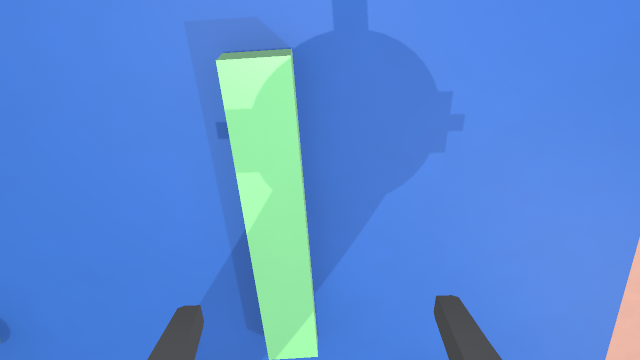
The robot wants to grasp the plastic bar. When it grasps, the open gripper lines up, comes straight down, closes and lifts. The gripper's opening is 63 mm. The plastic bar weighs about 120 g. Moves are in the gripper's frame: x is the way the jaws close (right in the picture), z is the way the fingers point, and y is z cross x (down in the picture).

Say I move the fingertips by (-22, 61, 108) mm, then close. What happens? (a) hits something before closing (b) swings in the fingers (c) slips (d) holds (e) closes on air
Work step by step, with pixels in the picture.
Open fingertips: (224, 248) and (333, 244)
Their height above the table: 26 mm
Way in: clear.
Between the pads: nothing. They close 8 mm short of it.
Answer: e

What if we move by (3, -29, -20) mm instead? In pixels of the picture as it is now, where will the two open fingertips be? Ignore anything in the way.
(166, 280) and (492, 267)

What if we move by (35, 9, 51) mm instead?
(324, 228) and (483, 222)

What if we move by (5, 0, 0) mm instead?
(220, 312) and (452, 303)

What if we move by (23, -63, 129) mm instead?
(290, 10) and (420, 7)
